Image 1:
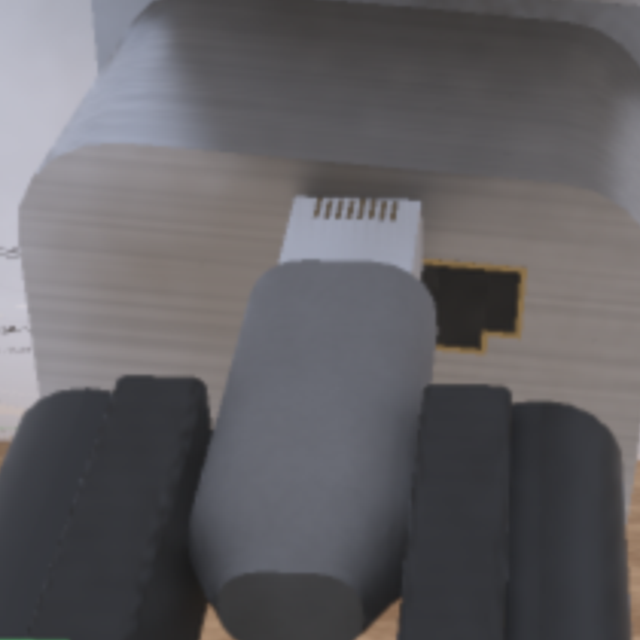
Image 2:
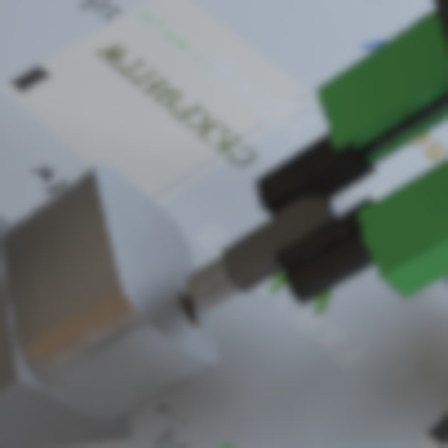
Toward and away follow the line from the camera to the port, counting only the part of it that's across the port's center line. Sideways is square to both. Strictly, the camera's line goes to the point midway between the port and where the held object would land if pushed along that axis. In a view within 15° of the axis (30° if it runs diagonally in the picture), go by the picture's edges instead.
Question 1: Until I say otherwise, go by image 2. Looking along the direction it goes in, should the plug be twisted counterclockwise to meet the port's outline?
No.

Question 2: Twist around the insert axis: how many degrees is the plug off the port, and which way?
3.0°, counterclockwise

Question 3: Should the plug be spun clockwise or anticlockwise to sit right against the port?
clockwise

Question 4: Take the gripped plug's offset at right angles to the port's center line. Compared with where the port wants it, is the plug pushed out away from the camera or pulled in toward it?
Pushed out

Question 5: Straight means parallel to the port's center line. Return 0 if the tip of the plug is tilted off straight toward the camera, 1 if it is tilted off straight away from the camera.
1

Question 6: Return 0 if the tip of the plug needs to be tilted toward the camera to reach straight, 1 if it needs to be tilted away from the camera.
0

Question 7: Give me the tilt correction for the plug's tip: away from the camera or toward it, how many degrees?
Toward the camera, 3.0°

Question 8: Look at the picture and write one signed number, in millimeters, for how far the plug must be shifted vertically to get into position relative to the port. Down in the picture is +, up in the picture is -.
+3 mm
